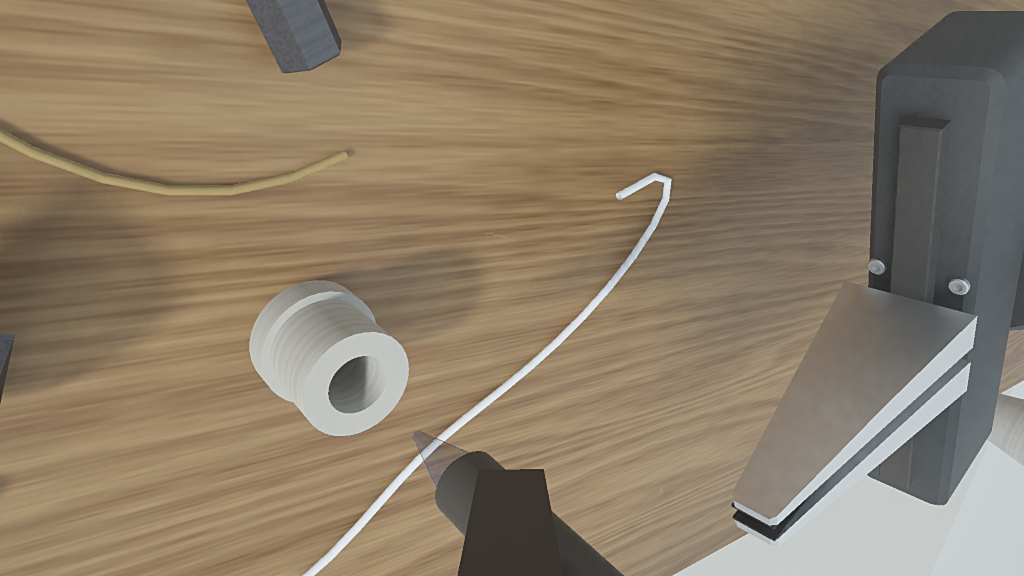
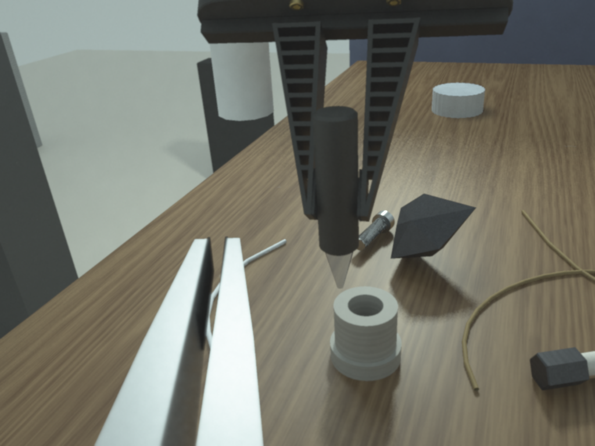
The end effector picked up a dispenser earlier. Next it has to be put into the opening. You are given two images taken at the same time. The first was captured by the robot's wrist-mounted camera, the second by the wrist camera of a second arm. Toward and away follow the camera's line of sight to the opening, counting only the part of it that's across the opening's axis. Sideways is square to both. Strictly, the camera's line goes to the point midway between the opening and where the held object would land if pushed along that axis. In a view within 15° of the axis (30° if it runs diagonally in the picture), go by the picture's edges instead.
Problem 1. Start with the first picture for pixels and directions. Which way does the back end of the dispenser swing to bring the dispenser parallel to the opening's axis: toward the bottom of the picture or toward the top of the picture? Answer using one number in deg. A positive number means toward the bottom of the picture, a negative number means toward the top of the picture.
0.1
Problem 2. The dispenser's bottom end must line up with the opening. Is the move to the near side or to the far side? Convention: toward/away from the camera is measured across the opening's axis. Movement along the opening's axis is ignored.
near side
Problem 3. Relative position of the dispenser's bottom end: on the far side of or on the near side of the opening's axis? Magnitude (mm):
11.3 mm to the far side
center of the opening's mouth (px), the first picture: (358, 384)
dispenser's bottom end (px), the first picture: (417, 435)
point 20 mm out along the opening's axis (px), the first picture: (403, 429)
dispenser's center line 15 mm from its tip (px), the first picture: (454, 471)
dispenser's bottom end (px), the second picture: (340, 287)
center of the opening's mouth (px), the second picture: (365, 305)
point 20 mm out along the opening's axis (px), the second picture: (365, 263)
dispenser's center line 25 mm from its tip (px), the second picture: (338, 230)
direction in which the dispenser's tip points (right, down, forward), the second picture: [0.06, 0.87, 0.48]
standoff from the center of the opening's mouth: 13.1 mm
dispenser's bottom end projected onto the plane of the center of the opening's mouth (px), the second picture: (341, 313)
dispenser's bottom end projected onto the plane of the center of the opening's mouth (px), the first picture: (388, 406)
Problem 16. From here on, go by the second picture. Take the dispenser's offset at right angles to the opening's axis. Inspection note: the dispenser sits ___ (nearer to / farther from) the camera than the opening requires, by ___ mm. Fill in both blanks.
Nearer to, 5.7 mm
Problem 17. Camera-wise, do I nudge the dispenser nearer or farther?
farther
